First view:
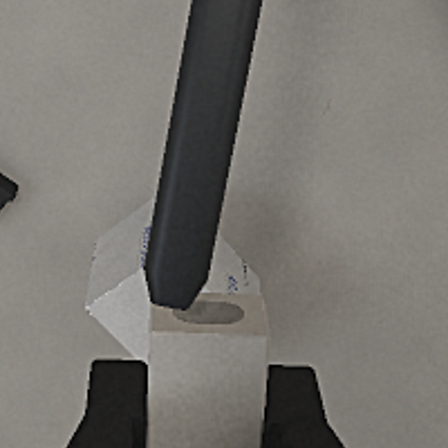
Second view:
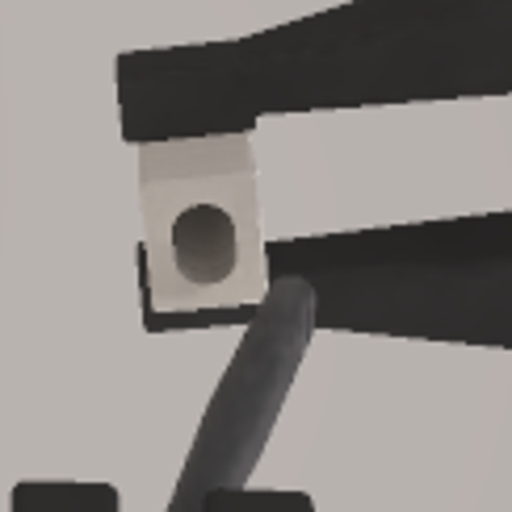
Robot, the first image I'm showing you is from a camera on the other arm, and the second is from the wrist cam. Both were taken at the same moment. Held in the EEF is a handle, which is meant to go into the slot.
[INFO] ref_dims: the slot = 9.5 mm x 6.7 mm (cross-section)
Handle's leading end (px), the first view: x=169, y=304
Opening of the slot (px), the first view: x=208, y=312
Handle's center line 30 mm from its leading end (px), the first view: x=215, y=58
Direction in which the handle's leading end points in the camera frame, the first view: [-0.16, 0.96, 0.24]
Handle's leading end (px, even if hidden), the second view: x=295, y=301
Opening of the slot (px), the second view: x=204, y=244
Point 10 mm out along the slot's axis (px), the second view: x=209, y=282
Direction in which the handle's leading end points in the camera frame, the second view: [0.32, -0.28, 0.91]
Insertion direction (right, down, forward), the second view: [0.10, -0.41, 0.91]
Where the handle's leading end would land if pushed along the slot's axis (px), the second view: x=290, y=281
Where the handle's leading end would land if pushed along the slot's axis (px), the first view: x=168, y=342
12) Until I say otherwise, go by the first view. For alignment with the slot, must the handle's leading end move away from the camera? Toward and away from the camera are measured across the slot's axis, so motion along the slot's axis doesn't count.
Yes
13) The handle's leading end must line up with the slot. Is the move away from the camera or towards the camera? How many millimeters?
Away, 8.9 mm
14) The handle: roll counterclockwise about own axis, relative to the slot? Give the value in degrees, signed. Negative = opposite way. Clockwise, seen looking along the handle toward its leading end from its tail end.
-8
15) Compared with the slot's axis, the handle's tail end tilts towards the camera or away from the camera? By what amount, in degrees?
Away, 12 deg
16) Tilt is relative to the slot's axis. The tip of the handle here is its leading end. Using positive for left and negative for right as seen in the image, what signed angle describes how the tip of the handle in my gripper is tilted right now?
8°
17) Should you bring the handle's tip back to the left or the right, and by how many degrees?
The right, 8°
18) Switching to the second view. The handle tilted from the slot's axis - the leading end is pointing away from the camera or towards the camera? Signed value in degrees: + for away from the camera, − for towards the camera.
9
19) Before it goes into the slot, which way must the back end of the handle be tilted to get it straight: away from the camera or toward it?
The back end must be tilted 9° away from the camera.
